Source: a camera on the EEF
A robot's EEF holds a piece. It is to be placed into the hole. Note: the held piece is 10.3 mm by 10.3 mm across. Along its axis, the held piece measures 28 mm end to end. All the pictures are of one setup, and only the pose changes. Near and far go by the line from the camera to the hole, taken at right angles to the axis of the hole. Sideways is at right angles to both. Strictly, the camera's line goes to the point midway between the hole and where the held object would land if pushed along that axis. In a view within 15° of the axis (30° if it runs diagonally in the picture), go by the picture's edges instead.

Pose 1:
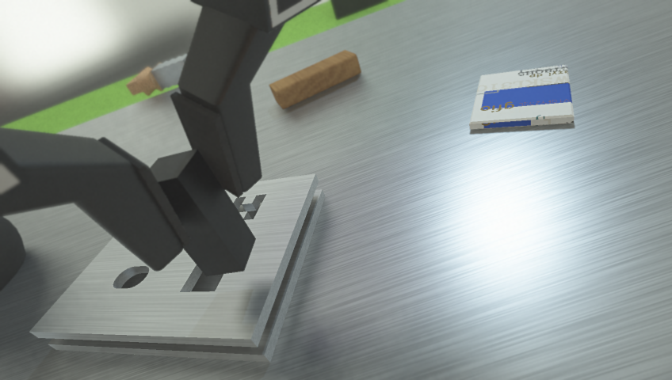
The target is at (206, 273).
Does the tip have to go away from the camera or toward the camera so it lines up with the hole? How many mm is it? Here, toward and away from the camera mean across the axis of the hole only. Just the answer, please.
12.4 mm away
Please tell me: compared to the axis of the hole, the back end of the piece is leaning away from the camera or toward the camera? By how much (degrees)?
0°
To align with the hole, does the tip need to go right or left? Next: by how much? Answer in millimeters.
7.3 mm left
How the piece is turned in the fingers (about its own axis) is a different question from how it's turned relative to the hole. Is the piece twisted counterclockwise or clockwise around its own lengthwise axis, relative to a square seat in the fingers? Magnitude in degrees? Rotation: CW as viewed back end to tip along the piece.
31° counterclockwise
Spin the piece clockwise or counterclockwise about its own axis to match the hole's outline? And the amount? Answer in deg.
6° clockwise
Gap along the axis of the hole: 8.7 mm

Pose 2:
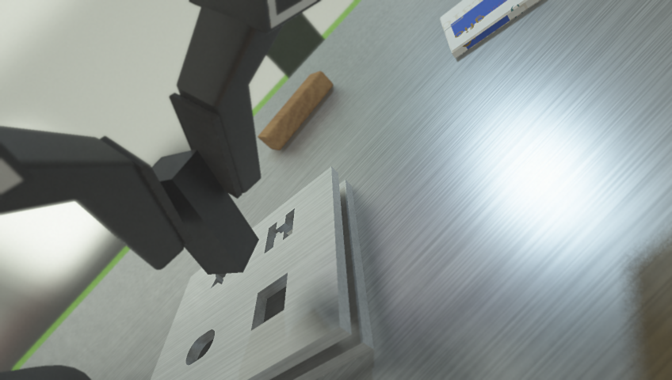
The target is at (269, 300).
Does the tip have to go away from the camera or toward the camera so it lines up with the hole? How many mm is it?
2.6 mm toward
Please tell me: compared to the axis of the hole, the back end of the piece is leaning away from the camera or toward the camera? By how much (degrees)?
17° toward
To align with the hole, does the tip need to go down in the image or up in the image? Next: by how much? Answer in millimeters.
4.1 mm down
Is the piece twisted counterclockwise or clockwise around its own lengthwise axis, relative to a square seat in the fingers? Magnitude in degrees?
25° counterclockwise
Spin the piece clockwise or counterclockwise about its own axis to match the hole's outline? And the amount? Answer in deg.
15° counterclockwise
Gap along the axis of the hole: 13.7 mm

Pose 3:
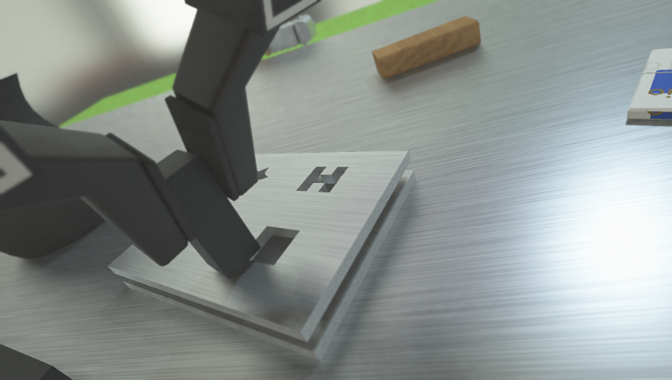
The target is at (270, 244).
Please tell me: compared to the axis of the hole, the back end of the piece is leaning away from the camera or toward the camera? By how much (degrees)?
1° toward
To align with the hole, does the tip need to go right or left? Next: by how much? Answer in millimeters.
8.8 mm right
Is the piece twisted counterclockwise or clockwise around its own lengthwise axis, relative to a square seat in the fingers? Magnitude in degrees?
4° clockwise
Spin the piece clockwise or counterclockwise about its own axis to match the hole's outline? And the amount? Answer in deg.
12° counterclockwise
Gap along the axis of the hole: 1.7 mm
